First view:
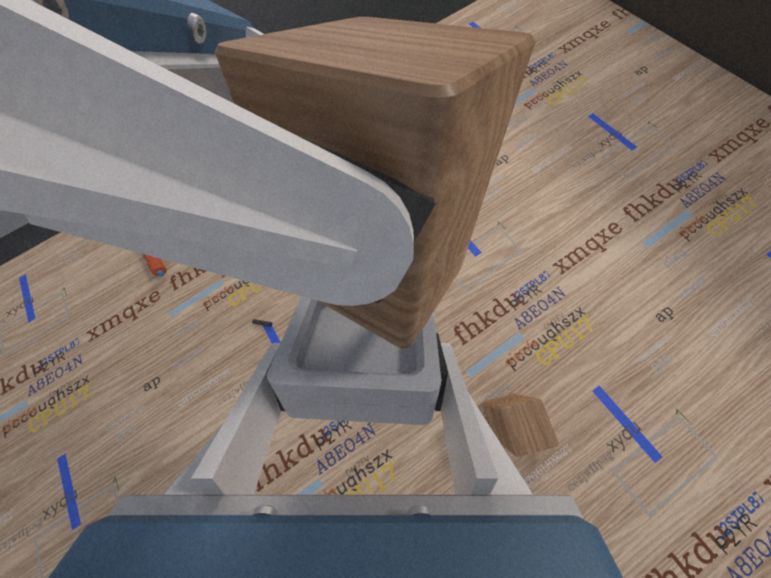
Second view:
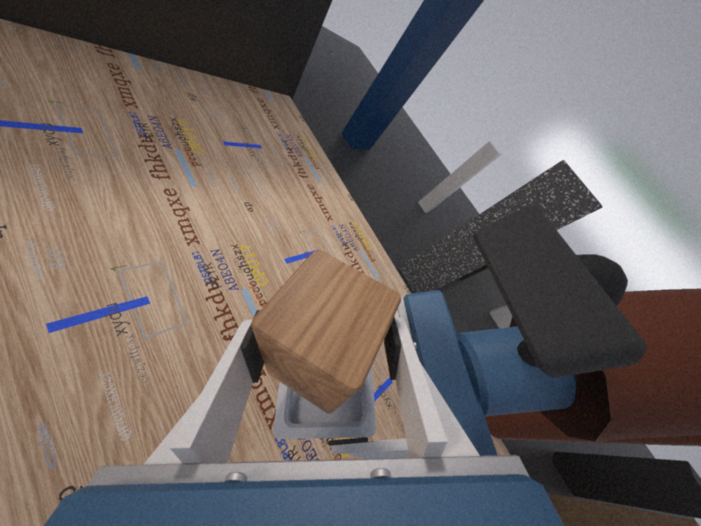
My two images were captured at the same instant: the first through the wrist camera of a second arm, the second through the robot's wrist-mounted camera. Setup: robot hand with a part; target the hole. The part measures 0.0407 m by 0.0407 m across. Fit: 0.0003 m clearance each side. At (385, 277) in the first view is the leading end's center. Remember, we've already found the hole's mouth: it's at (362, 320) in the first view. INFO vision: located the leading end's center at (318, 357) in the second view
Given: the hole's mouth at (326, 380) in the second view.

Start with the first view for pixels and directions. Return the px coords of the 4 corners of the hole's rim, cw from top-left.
(321, 284), (415, 287), (418, 371), (291, 365)

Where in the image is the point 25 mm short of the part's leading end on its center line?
(385, 216)

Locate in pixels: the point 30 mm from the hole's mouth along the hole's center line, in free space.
(355, 254)

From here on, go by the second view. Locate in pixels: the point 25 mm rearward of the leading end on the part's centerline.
(323, 341)

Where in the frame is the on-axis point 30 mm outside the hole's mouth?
(322, 369)

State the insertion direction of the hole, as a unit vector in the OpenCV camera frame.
[-0.02, 0.58, 0.81]

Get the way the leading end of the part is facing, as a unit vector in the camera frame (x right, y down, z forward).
[-0.19, 0.59, 0.78]

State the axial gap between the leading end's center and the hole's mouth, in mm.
18

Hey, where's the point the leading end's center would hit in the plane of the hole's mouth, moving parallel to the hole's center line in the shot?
(321, 365)

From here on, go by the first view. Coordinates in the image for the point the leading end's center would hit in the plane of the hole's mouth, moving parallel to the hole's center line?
(385, 314)

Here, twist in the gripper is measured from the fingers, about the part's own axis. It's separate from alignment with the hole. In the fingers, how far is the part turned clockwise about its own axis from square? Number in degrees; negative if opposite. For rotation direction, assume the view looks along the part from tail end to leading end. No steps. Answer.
29

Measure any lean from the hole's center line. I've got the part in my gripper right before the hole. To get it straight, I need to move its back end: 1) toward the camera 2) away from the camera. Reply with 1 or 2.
2

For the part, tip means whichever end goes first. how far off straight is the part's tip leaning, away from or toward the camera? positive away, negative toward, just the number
+10°

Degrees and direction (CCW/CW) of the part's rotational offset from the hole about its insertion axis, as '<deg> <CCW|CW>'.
29 CW

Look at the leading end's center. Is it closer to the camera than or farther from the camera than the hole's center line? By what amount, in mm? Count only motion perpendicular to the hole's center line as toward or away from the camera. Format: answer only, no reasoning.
2 mm farther

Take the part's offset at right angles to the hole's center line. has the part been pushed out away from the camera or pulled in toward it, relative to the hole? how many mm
pushed out away from the camera, 2 mm

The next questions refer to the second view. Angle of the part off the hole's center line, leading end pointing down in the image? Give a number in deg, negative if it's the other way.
2
